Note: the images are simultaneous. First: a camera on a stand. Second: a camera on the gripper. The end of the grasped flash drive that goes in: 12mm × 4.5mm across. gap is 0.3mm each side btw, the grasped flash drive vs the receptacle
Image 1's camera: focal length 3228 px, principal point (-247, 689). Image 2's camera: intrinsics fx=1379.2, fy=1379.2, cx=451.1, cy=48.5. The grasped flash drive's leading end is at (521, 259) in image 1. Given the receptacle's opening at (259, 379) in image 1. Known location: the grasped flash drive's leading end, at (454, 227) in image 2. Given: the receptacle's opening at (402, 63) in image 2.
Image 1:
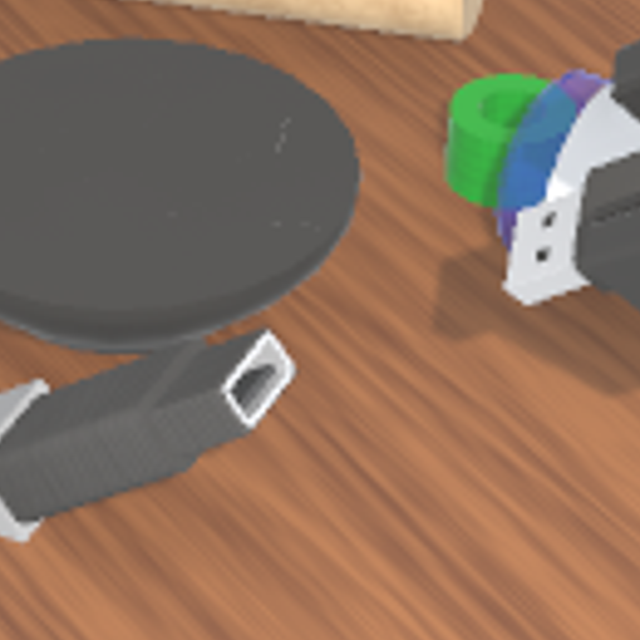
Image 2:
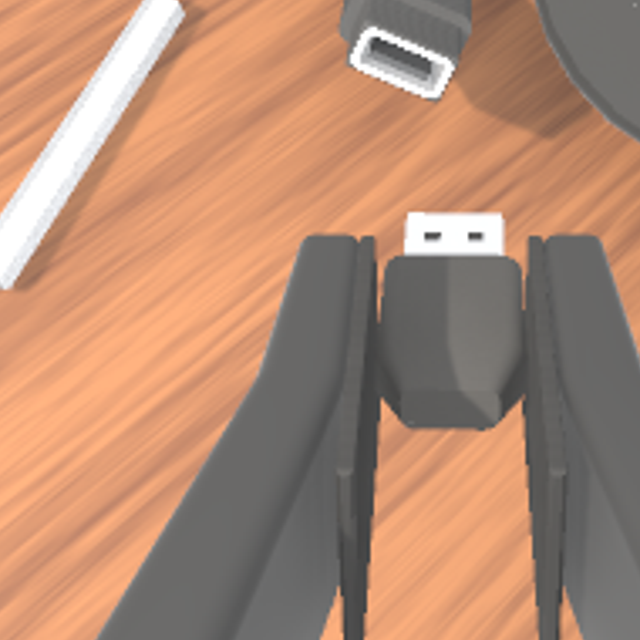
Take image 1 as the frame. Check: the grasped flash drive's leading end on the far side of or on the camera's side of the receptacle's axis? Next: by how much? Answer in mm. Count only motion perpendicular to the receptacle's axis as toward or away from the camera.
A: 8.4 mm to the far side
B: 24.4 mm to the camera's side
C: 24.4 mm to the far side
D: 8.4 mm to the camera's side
A

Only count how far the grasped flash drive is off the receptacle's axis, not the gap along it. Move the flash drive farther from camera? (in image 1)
No

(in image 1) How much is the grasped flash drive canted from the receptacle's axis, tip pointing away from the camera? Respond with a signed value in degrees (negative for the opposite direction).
1

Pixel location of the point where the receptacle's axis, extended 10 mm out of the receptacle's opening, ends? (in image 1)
(314, 360)

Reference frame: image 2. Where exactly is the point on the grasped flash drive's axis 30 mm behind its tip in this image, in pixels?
(450, 377)

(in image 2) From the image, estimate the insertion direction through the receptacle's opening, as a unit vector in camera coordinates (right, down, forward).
[0.01, -0.42, 0.91]

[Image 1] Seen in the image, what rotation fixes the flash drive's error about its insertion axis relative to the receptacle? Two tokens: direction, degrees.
clockwise 25

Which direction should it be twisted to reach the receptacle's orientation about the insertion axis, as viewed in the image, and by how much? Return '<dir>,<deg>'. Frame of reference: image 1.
clockwise,25

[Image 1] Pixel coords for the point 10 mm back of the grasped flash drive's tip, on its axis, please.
(584, 236)

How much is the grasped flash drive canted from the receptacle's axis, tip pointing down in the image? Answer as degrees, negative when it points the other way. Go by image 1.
0

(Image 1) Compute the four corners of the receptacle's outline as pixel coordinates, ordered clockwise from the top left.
(269, 338), (289, 368), (248, 421), (228, 390)

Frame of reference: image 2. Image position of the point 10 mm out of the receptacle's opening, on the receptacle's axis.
(399, 93)

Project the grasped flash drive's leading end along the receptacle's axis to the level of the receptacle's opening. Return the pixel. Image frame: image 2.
(455, 87)

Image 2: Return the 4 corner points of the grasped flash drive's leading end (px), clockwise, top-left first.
(407, 211), (502, 212), (502, 243), (407, 242)

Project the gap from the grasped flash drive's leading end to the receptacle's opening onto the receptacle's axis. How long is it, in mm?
40.0 mm

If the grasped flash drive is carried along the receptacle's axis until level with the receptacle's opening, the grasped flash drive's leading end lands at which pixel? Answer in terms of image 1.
(288, 343)

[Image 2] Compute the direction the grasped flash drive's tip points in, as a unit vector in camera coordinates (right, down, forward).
[0.02, -0.41, 0.91]
